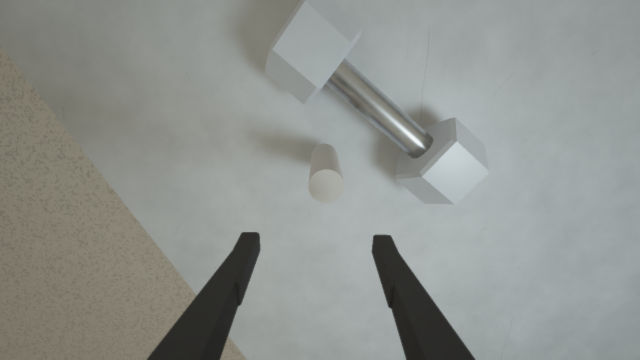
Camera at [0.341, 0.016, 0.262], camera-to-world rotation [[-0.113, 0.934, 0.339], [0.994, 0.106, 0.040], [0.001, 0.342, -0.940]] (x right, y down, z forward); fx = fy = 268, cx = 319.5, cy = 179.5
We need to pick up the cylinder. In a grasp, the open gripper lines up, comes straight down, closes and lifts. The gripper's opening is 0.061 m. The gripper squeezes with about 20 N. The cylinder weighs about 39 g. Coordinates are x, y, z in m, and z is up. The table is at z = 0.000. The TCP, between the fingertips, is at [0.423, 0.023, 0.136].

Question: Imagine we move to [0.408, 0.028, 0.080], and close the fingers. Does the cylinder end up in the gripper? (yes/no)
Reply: yes
